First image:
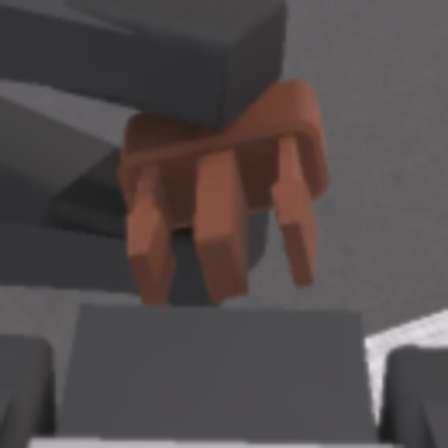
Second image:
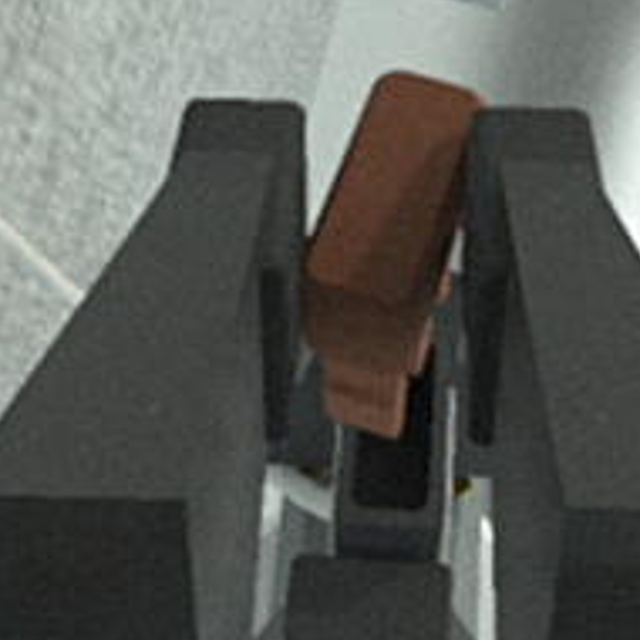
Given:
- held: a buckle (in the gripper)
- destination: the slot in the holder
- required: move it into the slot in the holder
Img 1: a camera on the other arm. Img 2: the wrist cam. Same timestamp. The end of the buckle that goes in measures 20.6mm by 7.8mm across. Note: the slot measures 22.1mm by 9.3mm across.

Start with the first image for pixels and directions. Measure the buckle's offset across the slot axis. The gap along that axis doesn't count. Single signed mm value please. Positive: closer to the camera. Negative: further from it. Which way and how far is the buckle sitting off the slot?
-1
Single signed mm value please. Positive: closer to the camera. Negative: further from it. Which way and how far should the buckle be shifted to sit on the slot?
1
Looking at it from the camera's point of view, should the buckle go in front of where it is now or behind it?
front
